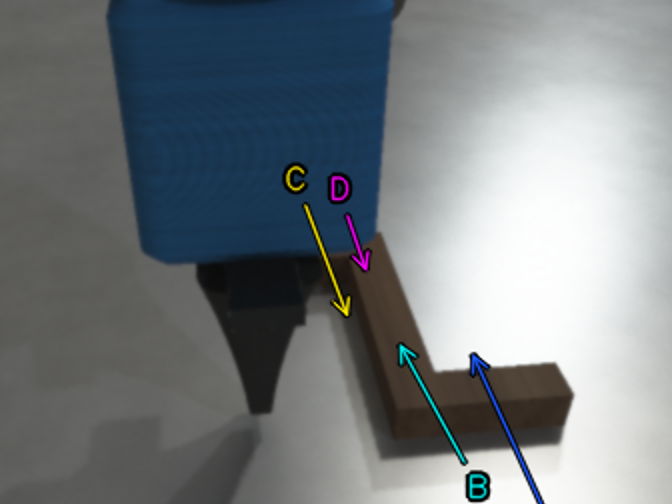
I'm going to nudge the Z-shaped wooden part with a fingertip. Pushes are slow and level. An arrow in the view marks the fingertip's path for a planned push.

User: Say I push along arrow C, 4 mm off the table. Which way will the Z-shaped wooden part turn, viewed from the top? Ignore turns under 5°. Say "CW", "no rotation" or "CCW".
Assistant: CCW
